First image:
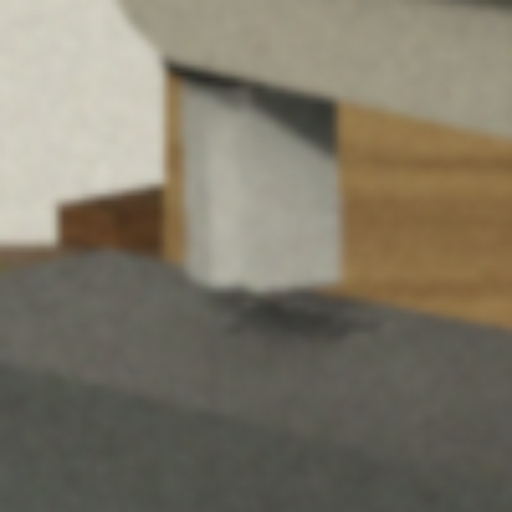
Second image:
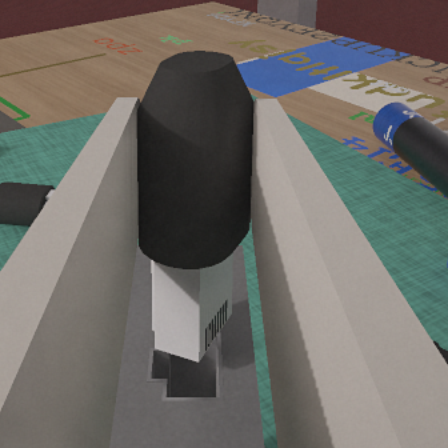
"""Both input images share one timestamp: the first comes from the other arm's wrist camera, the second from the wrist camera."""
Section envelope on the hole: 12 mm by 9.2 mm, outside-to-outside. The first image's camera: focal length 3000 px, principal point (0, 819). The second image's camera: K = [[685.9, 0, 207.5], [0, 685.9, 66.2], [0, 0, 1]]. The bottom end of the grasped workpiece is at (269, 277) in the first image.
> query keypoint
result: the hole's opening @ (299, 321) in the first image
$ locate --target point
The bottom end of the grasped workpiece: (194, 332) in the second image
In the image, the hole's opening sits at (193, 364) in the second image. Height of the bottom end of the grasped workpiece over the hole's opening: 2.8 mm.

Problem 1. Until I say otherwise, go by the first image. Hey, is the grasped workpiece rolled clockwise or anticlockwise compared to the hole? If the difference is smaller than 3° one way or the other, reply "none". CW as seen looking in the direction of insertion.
Clockwise

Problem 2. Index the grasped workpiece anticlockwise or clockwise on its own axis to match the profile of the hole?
Anticlockwise

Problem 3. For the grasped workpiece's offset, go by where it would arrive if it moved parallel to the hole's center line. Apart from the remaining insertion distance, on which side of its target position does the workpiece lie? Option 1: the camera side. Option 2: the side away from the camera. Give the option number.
2

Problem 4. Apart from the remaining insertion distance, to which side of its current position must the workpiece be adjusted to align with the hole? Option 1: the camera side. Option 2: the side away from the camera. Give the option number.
1

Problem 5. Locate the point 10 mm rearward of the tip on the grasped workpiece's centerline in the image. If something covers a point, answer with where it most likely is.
(265, 141)

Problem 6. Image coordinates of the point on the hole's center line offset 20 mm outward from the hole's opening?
(302, 46)

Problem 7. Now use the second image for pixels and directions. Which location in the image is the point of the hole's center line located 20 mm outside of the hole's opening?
(194, 238)

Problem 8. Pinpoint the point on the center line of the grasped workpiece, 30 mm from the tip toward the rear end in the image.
(196, 133)

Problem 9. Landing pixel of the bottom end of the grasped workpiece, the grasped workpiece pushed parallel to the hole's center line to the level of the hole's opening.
(194, 348)

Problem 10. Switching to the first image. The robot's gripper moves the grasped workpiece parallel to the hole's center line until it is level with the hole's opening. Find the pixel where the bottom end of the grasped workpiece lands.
(269, 314)
